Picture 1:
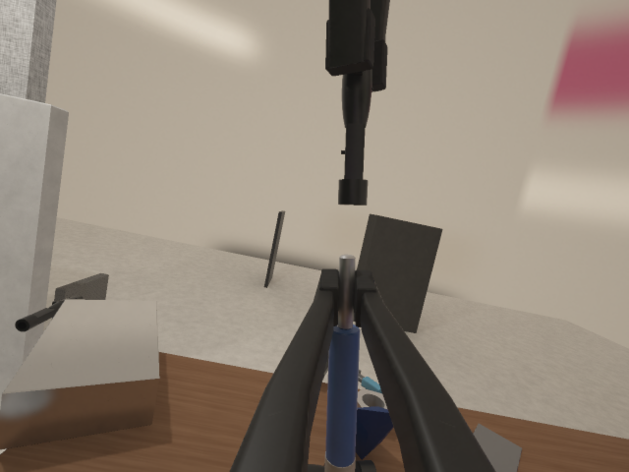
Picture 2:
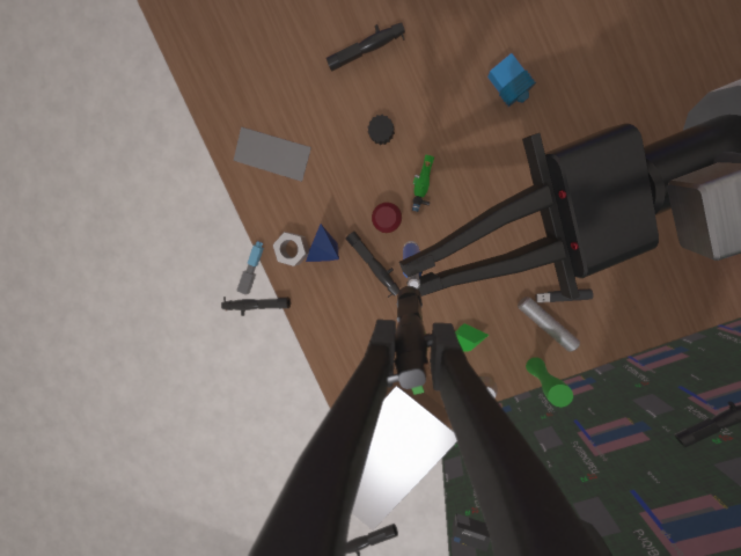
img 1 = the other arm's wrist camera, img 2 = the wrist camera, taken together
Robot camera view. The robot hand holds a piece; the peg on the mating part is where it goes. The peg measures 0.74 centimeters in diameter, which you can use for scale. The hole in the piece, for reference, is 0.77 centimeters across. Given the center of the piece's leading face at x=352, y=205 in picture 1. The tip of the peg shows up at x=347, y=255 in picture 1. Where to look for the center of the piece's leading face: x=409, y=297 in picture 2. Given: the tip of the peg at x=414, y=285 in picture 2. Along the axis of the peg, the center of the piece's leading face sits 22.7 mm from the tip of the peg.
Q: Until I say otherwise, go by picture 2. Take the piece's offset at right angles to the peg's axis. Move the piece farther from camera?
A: Yes
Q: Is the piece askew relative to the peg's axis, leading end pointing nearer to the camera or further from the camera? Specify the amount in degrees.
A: 0°
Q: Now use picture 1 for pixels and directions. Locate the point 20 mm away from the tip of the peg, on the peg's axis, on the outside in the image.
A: x=349, y=210
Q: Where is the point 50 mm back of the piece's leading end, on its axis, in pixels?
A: x=356, y=90
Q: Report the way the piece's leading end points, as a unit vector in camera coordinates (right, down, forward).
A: [-0.03, 1.00, 0.09]
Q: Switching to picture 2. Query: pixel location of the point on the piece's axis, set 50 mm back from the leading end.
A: x=410, y=338
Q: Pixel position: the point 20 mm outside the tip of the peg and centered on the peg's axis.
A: x=414, y=296
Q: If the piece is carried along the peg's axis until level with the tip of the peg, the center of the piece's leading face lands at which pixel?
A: x=408, y=284
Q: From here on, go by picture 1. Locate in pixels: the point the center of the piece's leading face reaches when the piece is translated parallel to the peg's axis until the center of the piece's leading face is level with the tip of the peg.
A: x=350, y=254
